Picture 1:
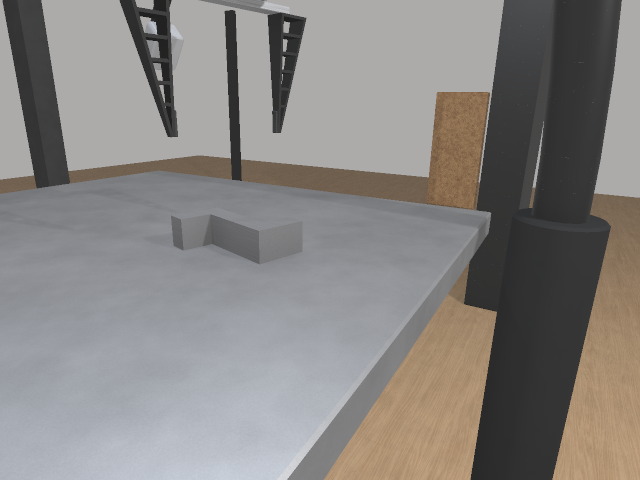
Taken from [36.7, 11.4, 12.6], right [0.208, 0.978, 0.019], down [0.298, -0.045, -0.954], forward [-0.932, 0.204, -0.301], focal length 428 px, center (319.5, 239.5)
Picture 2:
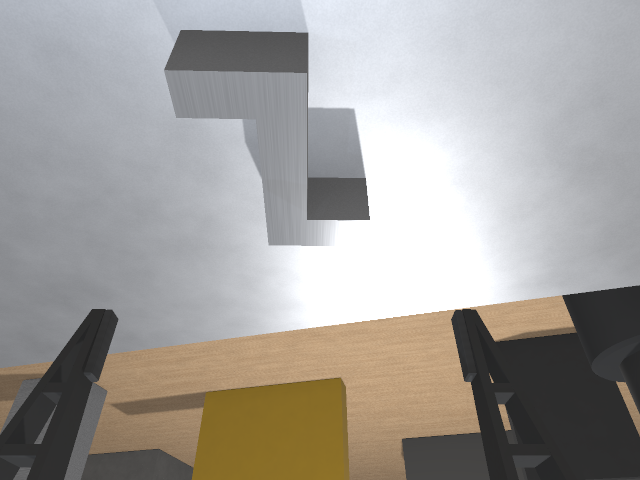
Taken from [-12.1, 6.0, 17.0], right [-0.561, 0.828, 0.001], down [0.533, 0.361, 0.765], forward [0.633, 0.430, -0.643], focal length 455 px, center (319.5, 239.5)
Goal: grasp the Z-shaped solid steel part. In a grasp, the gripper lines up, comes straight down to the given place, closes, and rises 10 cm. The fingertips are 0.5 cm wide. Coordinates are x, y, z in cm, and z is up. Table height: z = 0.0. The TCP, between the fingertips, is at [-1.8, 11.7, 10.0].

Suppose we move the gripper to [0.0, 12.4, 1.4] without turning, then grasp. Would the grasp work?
Yes.

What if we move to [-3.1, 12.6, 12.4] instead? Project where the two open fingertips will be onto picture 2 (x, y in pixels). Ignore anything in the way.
[137, 385] and [530, 386]

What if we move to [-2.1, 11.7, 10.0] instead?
[119, 309] and [459, 309]
